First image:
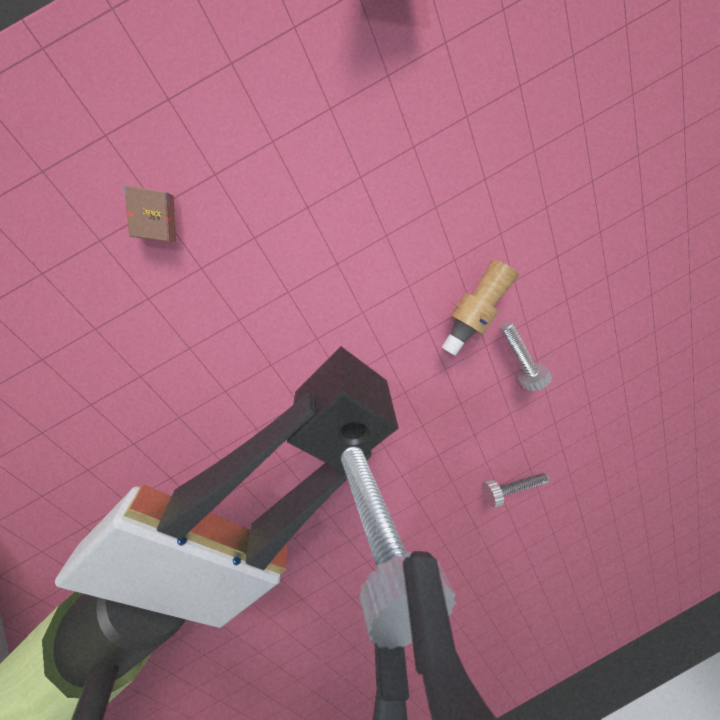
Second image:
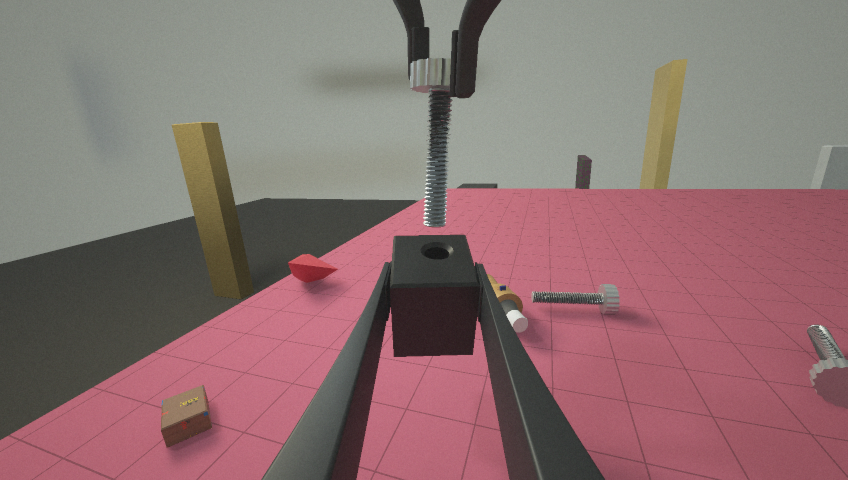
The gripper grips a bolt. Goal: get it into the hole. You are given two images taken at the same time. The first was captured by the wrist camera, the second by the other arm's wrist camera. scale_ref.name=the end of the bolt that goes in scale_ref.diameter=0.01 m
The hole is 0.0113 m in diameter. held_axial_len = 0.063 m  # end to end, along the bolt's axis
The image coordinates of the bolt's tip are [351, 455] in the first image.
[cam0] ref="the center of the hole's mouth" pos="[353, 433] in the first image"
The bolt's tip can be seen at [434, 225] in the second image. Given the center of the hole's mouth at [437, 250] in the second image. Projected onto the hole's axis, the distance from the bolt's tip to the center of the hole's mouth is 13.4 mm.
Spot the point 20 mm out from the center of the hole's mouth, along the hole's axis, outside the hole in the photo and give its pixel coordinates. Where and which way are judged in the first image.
[356, 469]
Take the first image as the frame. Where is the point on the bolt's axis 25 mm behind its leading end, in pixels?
[369, 500]
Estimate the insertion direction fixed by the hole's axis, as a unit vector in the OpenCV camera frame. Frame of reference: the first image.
[-0.07, -0.53, 0.84]
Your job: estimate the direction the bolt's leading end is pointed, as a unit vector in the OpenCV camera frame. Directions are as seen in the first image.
[-0.27, -0.38, 0.89]
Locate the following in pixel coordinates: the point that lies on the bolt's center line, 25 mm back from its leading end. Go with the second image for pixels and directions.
[437, 166]
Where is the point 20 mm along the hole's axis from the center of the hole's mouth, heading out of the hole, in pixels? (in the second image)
[438, 210]
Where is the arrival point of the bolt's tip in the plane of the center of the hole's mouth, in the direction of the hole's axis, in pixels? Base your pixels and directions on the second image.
[433, 251]
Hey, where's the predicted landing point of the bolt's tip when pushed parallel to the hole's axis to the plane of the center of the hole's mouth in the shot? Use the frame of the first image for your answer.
[350, 433]
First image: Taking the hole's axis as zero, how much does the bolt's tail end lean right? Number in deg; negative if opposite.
+12
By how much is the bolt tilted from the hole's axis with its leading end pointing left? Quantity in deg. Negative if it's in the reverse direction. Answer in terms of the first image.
+12
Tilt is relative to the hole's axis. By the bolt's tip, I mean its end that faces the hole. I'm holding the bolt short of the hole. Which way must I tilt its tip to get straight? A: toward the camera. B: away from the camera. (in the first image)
A
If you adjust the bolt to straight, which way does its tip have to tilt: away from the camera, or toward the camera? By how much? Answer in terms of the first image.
Toward the camera, 9 degrees
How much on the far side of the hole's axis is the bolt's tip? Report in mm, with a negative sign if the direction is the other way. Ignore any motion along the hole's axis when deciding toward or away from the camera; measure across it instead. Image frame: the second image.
-0.7
